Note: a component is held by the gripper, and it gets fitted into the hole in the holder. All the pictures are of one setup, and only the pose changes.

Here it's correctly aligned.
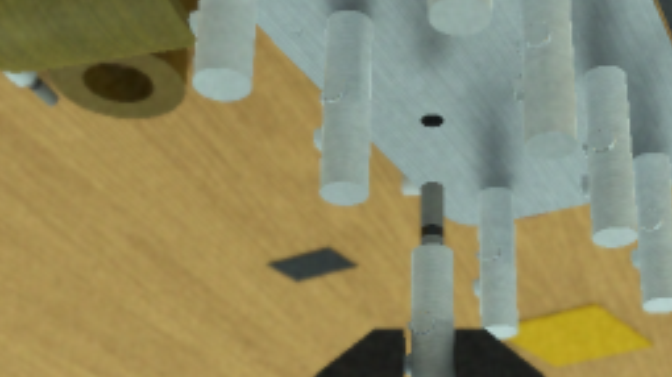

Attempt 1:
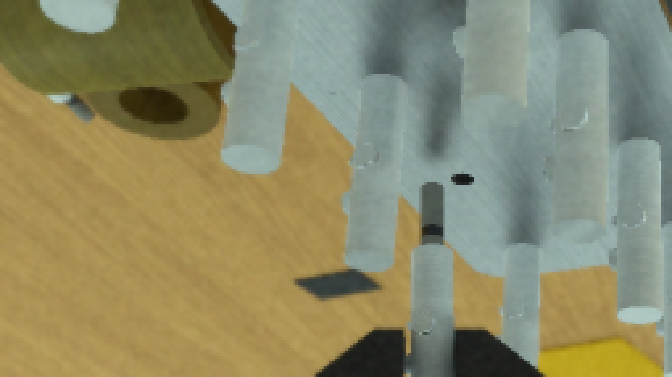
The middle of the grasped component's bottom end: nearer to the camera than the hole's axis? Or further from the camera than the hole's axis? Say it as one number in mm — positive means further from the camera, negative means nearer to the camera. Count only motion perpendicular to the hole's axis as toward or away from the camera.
-2.2
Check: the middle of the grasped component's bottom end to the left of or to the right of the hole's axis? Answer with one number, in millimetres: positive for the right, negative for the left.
-4.6
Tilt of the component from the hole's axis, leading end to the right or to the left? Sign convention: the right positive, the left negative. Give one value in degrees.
-4
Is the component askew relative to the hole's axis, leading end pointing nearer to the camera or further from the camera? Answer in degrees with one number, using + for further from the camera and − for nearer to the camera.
0
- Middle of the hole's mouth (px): [462, 179]
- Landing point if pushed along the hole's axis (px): [433, 170]

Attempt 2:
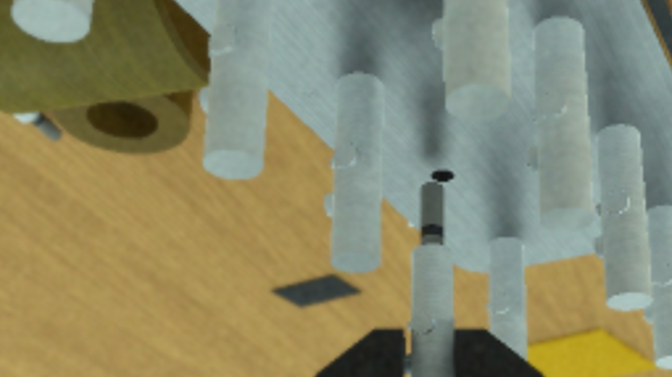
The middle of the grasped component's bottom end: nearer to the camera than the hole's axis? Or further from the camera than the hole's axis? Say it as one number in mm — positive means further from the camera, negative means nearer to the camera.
-1.1
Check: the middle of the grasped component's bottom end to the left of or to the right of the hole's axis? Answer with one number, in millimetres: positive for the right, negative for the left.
-1.6
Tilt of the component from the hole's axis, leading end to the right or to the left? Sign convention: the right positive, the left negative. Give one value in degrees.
0
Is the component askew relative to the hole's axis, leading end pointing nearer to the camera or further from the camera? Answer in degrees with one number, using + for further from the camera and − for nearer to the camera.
0
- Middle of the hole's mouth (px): [442, 175]
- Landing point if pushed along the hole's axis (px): [432, 172]

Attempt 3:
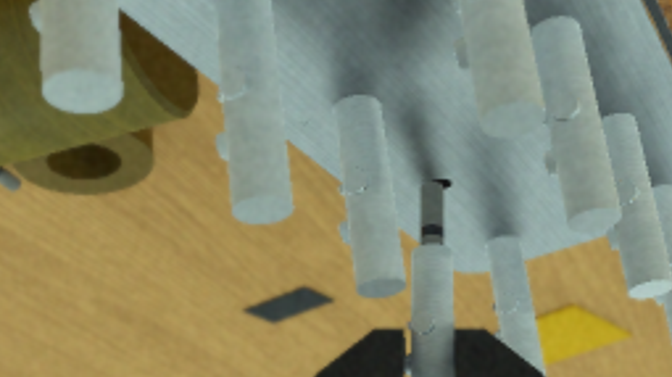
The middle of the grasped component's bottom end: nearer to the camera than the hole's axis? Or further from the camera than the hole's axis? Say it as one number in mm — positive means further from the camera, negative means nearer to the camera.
-0.4
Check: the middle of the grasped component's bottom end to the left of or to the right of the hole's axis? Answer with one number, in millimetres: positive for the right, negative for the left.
-1.2
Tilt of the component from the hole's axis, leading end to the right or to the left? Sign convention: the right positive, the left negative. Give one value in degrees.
8
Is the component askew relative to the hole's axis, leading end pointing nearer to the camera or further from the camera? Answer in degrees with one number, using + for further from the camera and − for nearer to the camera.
1
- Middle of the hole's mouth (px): [440, 184]
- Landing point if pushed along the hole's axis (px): [431, 184]

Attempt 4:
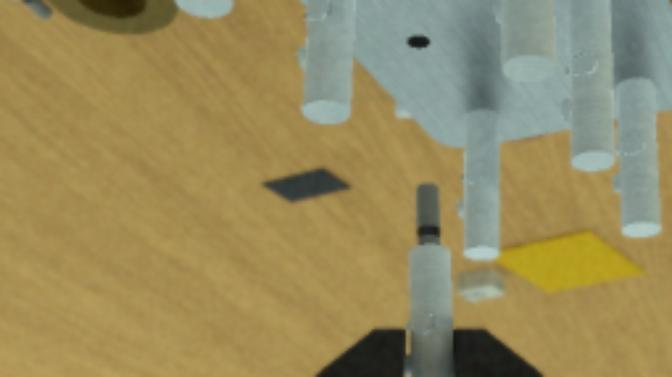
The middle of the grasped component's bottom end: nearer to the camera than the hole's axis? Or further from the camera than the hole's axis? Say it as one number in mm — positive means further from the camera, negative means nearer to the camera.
2.0
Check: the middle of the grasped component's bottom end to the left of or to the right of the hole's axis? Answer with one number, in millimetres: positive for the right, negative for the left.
1.9
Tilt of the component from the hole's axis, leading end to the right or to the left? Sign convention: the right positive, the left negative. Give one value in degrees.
-2
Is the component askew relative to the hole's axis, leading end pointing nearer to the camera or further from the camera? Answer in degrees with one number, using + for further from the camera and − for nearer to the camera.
5
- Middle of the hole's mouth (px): [418, 41]
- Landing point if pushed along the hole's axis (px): [430, 49]

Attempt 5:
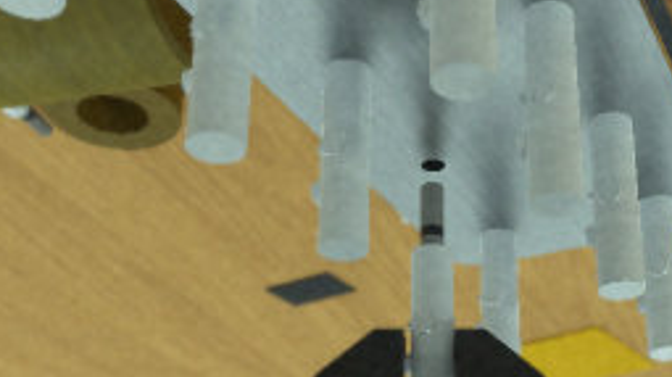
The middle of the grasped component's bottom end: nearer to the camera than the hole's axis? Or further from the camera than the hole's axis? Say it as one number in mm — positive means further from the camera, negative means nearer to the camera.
1.3
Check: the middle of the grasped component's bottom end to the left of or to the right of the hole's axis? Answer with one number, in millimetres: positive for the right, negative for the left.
-0.1
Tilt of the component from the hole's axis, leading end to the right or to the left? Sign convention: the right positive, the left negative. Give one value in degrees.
0
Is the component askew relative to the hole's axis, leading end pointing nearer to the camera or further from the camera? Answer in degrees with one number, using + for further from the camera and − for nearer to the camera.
0
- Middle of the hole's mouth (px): [433, 165]
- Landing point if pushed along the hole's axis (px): [432, 169]

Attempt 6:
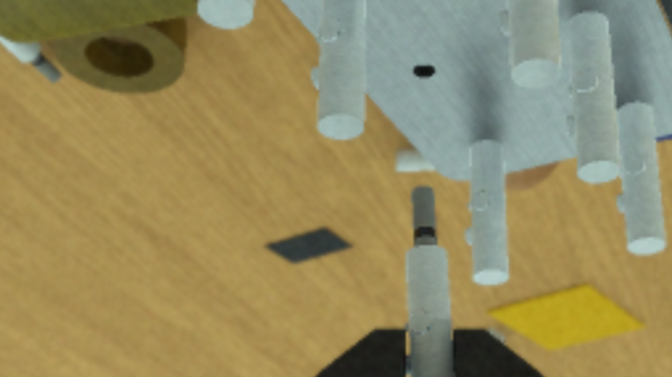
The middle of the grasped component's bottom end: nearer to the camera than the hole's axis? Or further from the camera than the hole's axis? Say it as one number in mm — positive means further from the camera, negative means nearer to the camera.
-2.0
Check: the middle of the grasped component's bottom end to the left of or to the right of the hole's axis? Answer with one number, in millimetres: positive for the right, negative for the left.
-0.5
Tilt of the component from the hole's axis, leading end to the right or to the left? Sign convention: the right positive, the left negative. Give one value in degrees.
-2
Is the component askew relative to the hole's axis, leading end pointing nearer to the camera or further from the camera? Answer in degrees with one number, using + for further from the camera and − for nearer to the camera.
2
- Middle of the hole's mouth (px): [424, 71]
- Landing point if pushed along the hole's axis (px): [421, 63]

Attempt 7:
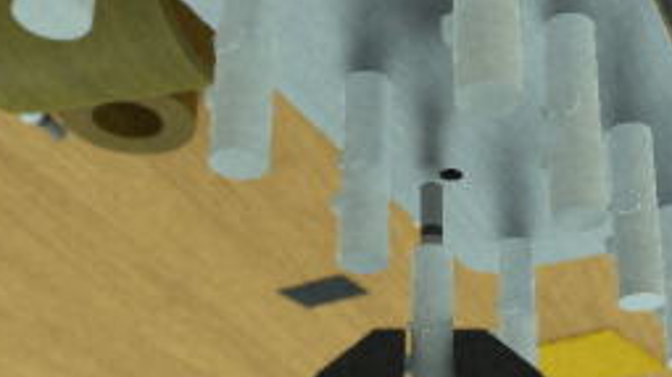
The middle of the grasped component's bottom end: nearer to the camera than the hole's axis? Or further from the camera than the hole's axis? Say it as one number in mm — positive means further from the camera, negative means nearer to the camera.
0.9
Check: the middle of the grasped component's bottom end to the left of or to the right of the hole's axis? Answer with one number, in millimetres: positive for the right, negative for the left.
-3.0
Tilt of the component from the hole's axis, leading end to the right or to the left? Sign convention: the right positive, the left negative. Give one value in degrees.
0
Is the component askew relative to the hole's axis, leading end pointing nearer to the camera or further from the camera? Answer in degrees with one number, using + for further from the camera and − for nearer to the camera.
0
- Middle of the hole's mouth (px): [450, 175]
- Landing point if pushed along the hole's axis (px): [431, 177]
